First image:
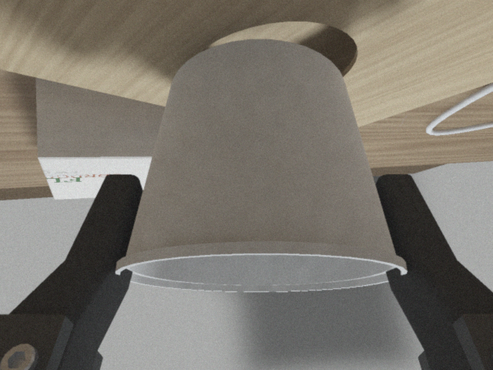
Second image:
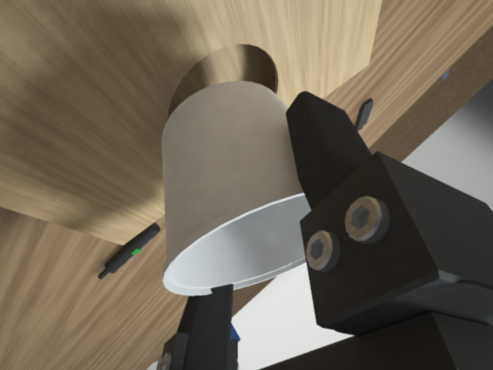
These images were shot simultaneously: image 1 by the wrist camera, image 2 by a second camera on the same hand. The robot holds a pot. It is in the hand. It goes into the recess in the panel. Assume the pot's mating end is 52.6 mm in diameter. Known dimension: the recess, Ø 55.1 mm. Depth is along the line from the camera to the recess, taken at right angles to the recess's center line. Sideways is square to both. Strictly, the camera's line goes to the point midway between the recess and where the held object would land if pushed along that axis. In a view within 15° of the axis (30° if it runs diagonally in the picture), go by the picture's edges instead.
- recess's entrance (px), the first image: (271, 74)
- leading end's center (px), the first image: (257, 103)
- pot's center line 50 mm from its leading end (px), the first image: (259, 269)
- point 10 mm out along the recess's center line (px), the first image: (275, 102)
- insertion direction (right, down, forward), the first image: [-0.12, -0.98, 0.16]
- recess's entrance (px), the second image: (227, 108)
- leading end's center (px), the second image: (226, 136)
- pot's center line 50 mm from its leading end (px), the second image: (271, 244)
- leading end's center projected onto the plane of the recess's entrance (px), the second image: (212, 120)
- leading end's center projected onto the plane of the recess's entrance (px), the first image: (252, 68)
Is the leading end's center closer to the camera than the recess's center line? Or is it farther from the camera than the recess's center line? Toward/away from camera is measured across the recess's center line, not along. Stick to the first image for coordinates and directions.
closer
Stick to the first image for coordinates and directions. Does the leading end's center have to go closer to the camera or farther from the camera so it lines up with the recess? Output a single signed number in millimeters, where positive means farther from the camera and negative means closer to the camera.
+6
